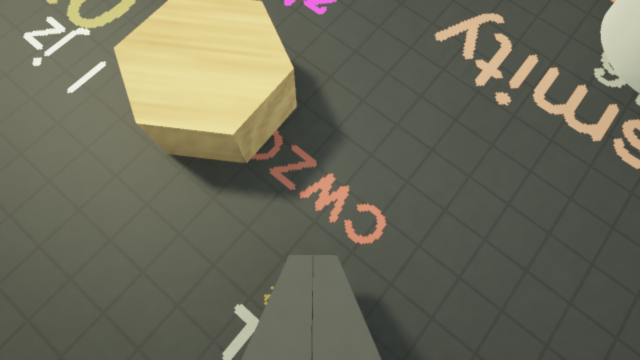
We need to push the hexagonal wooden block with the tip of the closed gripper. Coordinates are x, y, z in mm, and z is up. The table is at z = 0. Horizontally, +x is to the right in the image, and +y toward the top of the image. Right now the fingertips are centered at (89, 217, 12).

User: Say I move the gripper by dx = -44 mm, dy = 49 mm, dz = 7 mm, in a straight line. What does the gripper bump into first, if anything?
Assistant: The hexagonal wooden block

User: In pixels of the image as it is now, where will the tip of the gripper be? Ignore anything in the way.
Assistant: (171, 107)

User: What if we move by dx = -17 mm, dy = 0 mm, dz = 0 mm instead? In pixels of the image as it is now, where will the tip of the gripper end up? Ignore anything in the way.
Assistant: (253, 272)

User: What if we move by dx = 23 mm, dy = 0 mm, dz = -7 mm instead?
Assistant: (388, 274)

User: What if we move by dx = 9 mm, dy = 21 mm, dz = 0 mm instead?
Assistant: (343, 202)

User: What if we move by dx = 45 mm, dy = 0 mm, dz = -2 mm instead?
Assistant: (463, 273)
